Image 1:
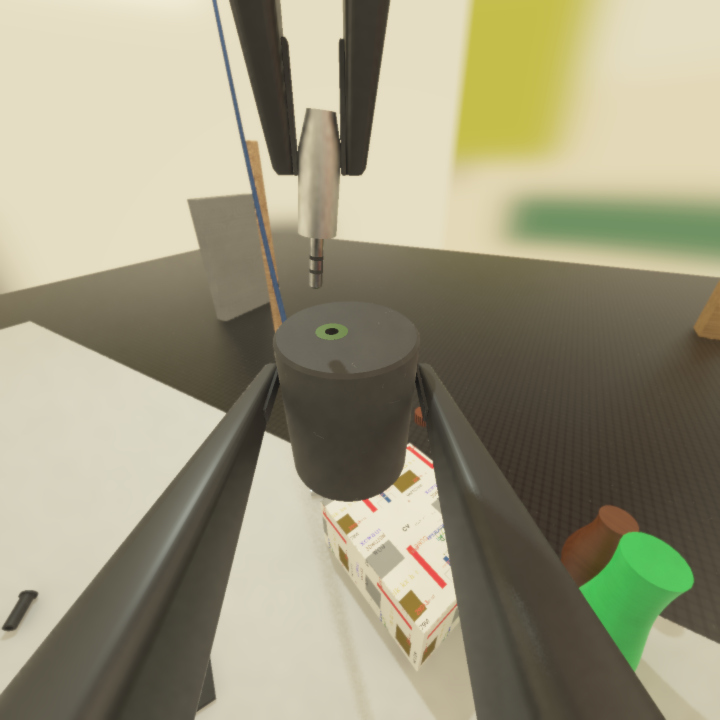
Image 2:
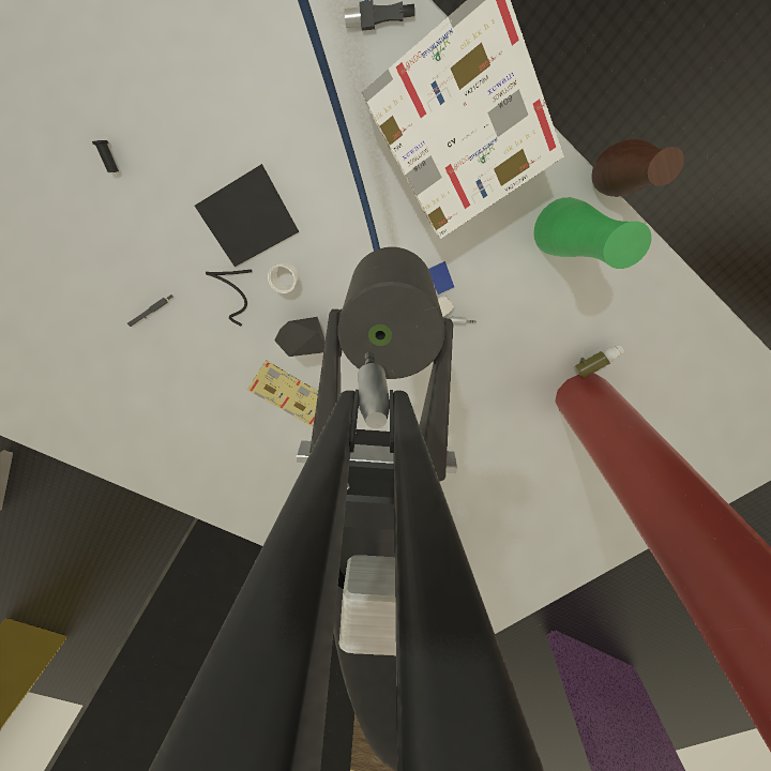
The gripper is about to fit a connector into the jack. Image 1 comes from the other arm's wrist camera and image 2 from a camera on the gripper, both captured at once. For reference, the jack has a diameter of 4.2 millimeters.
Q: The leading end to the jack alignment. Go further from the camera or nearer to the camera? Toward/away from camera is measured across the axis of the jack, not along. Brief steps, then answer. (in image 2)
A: Image 2: leading end at (369, 355), jack at (380, 335)
Image 1: leading end at (315, 287), jack at (331, 331)
Let g be the gap along the axis, d the offset away from image 2's camera, and s the offset to the right in image 2
s ≈ -3.6 mm
In image 2 it looks 7.7 mm out along the axis: 0.45 g + 0.89 d + 0.02 s = 7.7
In image 1 it looks 12.2 mm out along the axis: 0.87 g - 0.5 d - 0.06 s = 12.2
Solving: g = 14.6 mm, d = 1.4 mm
=> Nearer
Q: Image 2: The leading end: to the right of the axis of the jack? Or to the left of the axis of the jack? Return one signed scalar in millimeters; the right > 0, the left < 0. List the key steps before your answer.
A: Leading end at (369, 355), jack at (380, 335)
Gap along the axis ≈ 14.7 mm
Pushed straight in, it lands at (371, 337)
Its miss has a component of 8.7 px to the left
Scale that way ≈ 2.44 px/mm
Offset = 8.7 / 2.44 = 3.6 mm
=> -3.6
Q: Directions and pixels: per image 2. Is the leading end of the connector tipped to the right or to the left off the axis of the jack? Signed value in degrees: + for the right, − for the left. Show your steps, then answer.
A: Leading end at (369, 355)
30 mm back along its center line: (374, 402)
If it were straight, that would be at (363, 404)
The difference has a component of 10.3 px to the right
At about 3.27 px/mm, that's 10.3 / 3.27 = 3.1 mm
Its rear end leans asin(3.1 / 30) = 6° that way, so its leading end points to the left
=> -6
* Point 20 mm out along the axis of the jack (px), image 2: (378, 360)
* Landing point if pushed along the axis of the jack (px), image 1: (319, 333)
